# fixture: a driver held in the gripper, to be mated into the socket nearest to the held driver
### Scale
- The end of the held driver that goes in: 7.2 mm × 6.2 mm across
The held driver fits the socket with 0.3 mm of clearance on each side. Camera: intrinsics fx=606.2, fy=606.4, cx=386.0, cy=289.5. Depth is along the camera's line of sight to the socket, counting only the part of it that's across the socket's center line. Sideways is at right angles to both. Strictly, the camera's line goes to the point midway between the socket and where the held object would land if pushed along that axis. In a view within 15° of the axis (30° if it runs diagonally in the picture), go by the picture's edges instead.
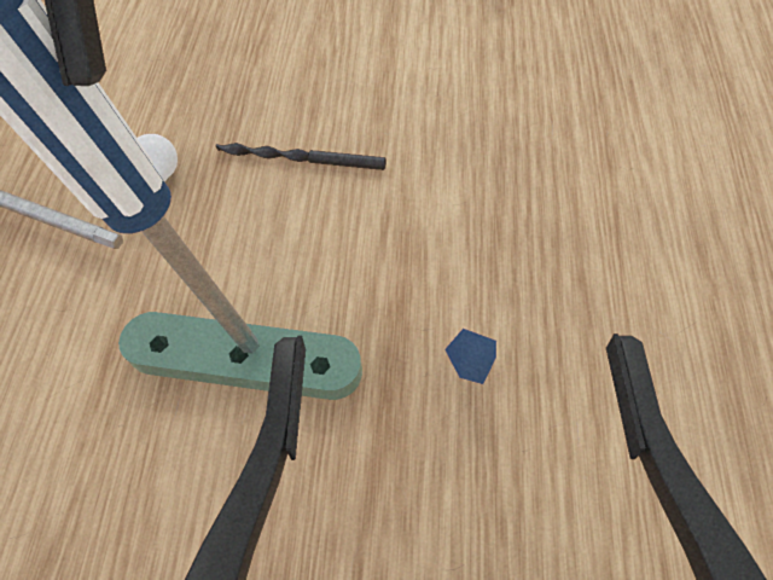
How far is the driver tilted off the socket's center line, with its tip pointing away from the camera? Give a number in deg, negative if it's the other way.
-4
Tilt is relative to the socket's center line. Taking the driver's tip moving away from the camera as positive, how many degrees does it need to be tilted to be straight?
4°
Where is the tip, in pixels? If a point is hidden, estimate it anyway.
(250, 346)
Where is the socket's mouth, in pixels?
(238, 354)
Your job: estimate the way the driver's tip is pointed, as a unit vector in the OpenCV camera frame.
[0.14, 0.49, 0.86]
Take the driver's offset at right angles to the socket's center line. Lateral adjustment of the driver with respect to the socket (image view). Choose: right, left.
Left
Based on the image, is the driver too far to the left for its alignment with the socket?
No
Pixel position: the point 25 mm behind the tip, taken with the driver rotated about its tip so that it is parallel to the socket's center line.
(235, 316)
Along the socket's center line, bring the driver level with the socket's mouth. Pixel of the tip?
(252, 348)
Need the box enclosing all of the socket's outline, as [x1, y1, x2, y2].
[228, 345, 248, 363]
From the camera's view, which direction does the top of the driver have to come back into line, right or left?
Right
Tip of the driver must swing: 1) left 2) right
1
